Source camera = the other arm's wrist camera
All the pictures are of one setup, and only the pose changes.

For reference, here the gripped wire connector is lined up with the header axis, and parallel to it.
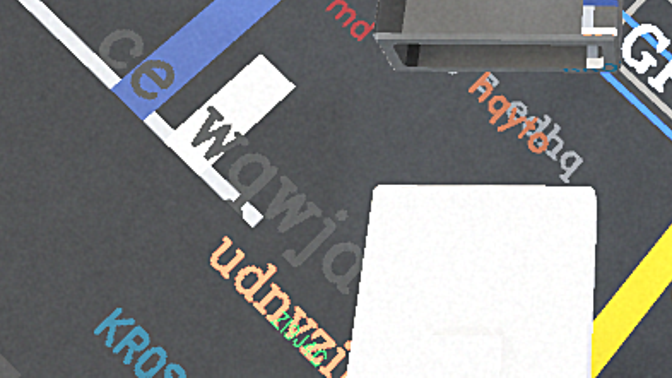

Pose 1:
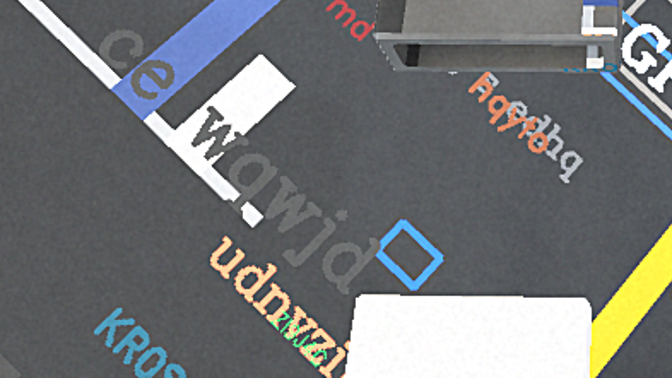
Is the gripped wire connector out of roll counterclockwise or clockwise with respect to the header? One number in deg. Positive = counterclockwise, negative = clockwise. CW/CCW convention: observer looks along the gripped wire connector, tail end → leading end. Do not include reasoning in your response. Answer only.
0.0
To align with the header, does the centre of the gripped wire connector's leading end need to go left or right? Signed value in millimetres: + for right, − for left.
0
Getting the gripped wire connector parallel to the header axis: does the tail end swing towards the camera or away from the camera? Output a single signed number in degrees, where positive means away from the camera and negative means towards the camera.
-0.1
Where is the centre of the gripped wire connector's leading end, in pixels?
(477, 301)

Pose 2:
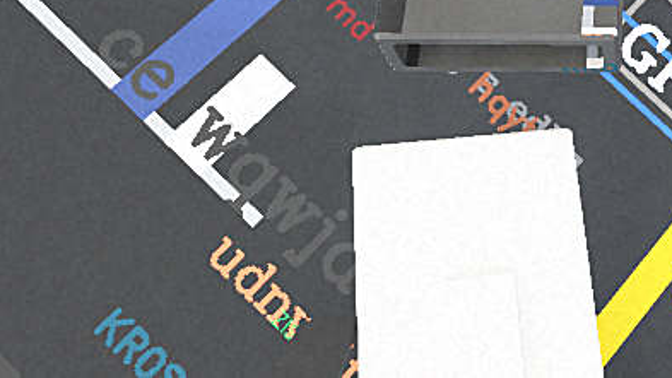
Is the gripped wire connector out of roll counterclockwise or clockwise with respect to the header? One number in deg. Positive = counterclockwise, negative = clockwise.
-13.0
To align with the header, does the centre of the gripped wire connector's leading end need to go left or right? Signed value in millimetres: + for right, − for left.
2
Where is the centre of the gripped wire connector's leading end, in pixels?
(463, 145)

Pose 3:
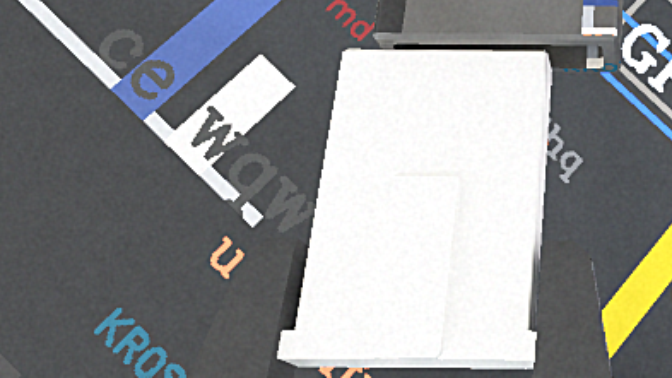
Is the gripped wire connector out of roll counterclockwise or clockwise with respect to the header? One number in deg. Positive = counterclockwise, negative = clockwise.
0.0
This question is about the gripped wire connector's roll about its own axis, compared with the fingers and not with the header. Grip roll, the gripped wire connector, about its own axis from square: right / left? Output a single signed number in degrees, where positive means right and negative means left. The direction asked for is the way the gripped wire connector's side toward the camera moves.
0.0
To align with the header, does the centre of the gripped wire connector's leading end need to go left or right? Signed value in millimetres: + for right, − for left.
4
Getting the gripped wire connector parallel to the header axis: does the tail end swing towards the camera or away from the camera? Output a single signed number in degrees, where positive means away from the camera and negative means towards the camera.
0.0
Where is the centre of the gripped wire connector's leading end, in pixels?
(449, 59)

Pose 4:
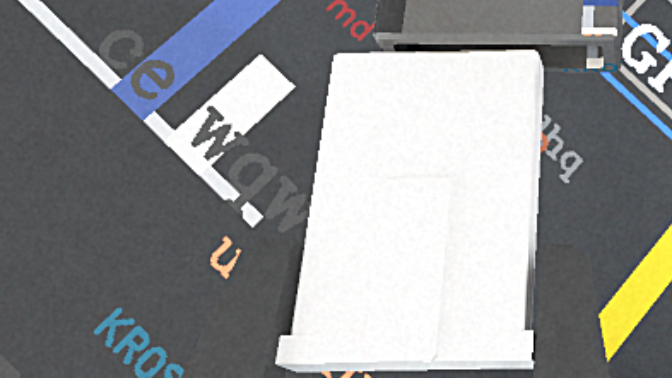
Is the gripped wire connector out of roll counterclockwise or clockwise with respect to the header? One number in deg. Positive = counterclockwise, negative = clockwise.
1.1
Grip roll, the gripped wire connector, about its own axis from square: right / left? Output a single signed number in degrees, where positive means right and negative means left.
-5.0
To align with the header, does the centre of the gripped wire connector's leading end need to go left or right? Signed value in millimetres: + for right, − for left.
5
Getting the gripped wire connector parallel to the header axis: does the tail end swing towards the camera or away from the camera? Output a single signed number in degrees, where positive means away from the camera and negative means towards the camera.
-0.1
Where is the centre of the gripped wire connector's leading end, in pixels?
(441, 60)

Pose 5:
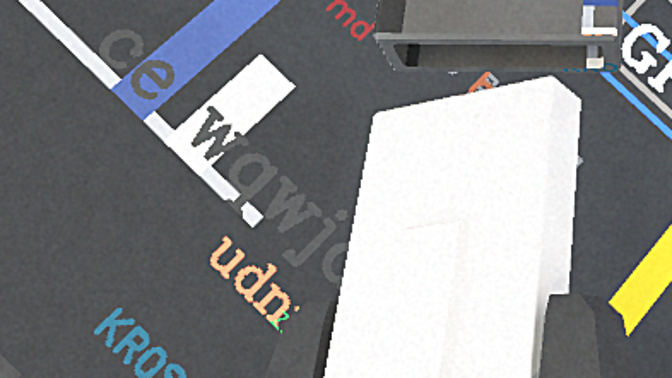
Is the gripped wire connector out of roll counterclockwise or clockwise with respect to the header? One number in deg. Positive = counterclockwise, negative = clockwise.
25.0
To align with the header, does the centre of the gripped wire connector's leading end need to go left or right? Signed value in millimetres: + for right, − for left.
2
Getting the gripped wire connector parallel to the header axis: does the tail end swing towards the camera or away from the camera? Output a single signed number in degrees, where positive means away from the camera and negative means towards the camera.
5.7
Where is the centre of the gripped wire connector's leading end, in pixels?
(476, 105)

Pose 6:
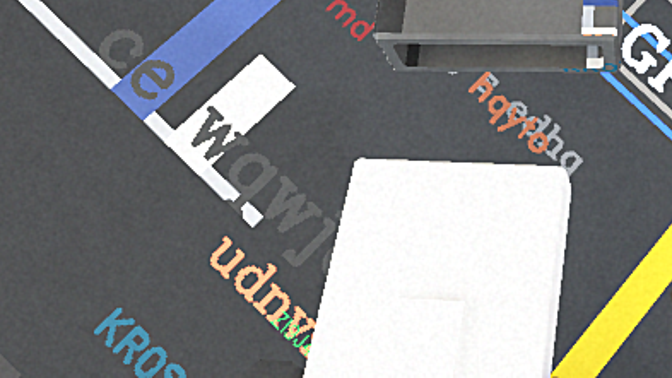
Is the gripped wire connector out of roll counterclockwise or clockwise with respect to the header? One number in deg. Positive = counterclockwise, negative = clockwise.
2.3
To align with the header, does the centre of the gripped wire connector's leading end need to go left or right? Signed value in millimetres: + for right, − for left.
2
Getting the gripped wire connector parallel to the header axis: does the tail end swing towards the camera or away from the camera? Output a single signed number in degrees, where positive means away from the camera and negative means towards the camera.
4.9
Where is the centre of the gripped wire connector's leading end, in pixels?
(465, 172)

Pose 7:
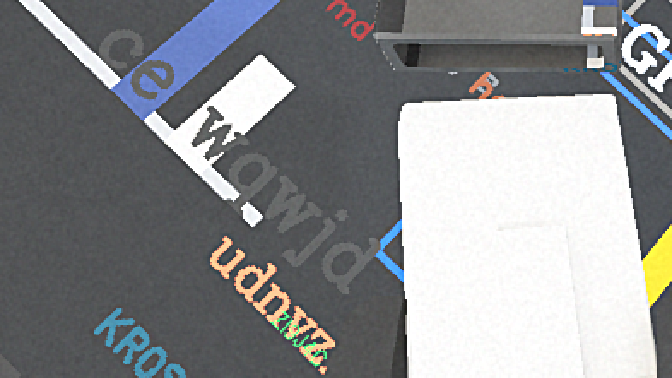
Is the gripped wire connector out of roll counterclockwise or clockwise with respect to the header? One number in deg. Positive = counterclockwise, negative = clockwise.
-16.3
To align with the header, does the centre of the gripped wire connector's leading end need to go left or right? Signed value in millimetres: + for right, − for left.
-1
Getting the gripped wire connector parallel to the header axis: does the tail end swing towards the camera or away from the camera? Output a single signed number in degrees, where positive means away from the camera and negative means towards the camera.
5.3
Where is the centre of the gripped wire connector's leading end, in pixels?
(507, 109)
